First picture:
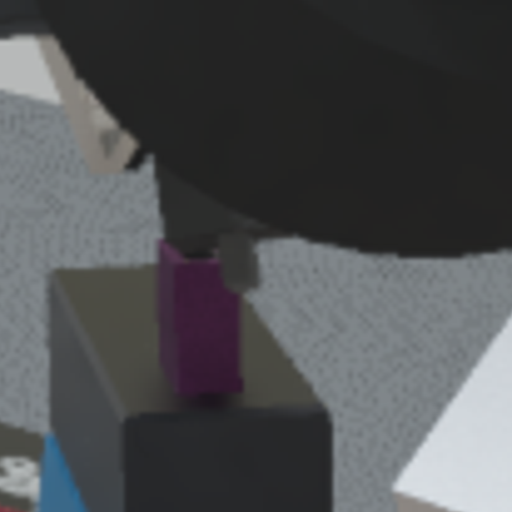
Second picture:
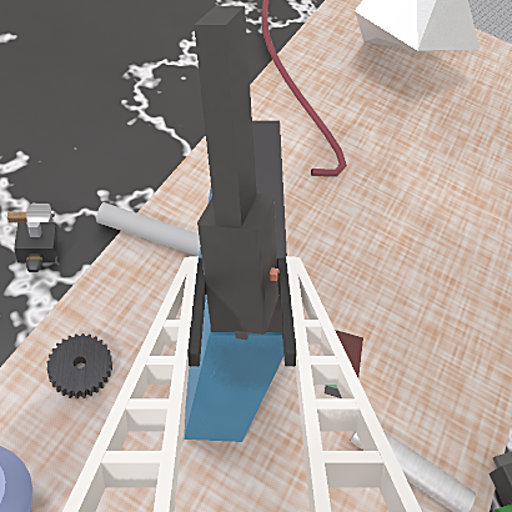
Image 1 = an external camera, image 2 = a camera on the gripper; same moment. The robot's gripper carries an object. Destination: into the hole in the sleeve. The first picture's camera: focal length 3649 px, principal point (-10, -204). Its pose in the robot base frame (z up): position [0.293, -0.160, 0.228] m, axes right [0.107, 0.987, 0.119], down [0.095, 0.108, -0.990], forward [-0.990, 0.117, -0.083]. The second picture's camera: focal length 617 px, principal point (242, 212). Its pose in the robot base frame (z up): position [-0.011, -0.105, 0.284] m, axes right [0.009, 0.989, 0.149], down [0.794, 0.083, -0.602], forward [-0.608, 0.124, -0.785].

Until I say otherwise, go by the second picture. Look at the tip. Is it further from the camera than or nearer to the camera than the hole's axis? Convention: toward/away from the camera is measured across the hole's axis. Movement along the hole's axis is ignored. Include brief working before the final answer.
The second picture: tip at (246, 326), hole at (246, 226)
The first picture: tip at (243, 287), hole at (196, 249)
Let g be the gap along the axis, d the offset away from the second picture's camera, and s the offset to the right in the second picture
s ≈ 0.3 mm
In the second picture it looks -24.9 mm out along the axis: 0.59 g + 0.81 d = -24.9
In the first picture it looks -4.1 mm out along the axis: 0.98 g + 0.22 d + 0.03 s = -4.1
Solving: g = 3.2 mm, d = -33.1 mm
Final answer: Nearer

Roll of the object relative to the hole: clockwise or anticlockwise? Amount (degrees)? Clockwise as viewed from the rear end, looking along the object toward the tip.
Clockwise, 15°

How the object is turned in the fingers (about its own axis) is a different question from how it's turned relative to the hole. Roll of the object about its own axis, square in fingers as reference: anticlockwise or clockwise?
Clockwise

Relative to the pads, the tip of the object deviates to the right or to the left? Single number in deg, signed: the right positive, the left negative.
+4

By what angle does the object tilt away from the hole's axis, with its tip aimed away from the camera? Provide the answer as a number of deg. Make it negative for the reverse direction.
-20

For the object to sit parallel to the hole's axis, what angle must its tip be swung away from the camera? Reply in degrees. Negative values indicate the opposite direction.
+20
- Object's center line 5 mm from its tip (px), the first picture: (236, 240)
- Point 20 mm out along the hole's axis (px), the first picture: (192, 77)
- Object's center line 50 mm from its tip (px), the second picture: (231, 144)
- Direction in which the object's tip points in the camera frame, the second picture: [0.07, 0.84, 0.53]
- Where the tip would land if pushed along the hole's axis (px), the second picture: (246, 332)
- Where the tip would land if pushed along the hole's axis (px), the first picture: (244, 317)

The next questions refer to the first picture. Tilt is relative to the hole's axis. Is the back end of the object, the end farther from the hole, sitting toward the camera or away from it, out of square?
Away from it

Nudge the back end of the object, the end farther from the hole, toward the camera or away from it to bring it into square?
Toward the camera
